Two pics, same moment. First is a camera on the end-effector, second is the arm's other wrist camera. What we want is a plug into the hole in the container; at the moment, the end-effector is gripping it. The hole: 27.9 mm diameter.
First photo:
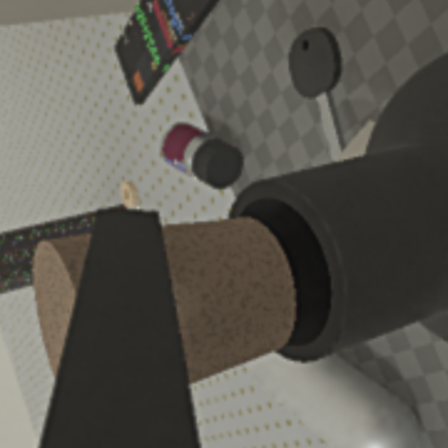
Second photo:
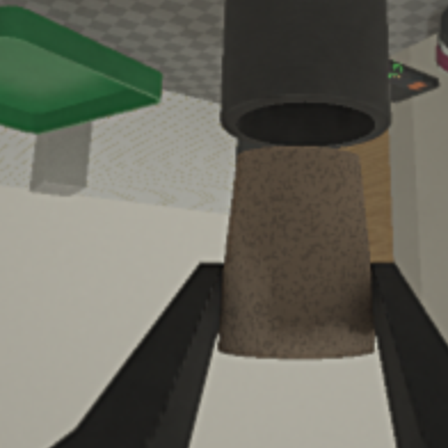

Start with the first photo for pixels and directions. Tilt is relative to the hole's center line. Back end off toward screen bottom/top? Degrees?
Toward screen top, 4°
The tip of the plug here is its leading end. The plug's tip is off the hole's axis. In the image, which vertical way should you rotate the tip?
Up
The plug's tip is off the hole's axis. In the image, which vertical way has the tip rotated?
Down
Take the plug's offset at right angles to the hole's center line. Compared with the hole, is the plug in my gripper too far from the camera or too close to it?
It's too close to the camera.
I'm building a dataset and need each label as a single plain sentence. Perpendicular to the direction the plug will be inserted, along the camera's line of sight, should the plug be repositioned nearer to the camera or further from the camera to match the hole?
It should be repositioned further from the camera.
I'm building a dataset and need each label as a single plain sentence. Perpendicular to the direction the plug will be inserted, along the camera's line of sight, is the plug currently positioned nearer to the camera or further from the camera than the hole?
It is positioned nearer to the camera.
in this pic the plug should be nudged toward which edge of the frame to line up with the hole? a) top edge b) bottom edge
a
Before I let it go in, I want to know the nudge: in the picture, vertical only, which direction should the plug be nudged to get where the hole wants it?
Up
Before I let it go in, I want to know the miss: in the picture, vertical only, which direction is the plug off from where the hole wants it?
Down
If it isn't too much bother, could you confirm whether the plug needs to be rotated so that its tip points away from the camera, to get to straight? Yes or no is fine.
Yes
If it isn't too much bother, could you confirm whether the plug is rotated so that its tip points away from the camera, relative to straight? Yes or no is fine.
No
